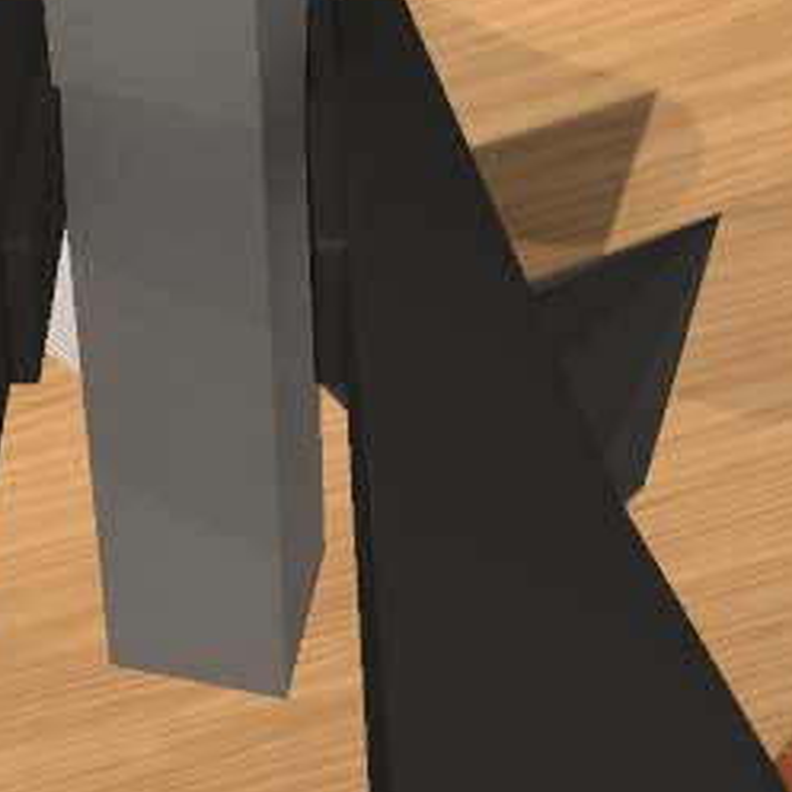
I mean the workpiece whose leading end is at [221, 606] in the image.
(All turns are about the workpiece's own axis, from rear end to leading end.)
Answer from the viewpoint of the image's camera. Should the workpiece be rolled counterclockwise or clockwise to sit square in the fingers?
Counterclockwise
